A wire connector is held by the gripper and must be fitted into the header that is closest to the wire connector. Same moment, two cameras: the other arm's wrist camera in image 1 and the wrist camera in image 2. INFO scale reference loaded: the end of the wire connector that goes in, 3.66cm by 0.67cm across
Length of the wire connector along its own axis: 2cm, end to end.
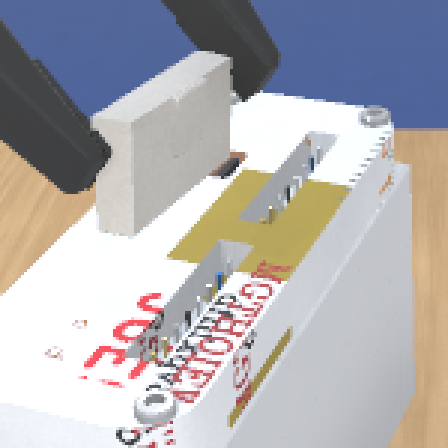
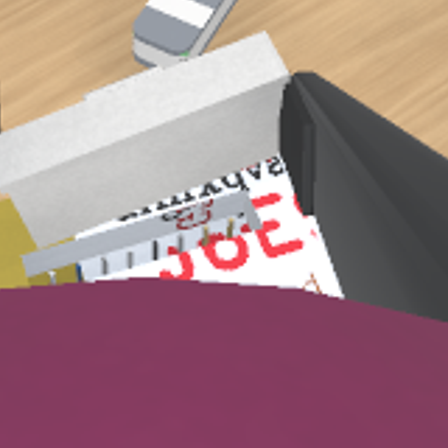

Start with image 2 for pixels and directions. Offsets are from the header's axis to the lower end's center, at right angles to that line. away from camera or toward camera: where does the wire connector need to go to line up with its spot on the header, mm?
away from camera, 2 mm

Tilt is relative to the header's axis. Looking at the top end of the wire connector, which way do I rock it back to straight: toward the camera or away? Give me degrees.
Away from the camera, 2°

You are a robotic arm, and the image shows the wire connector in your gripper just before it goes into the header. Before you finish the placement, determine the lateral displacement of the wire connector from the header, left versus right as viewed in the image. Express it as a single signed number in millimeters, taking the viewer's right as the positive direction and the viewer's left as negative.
+2 mm

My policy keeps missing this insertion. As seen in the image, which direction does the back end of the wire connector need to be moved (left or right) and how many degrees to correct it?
Right, 8 degrees

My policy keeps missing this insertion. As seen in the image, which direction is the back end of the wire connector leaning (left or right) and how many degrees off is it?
Left, 8 degrees

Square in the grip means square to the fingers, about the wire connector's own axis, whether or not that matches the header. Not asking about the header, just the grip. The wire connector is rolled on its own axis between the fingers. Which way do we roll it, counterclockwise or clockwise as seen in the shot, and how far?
Clockwise, 19°
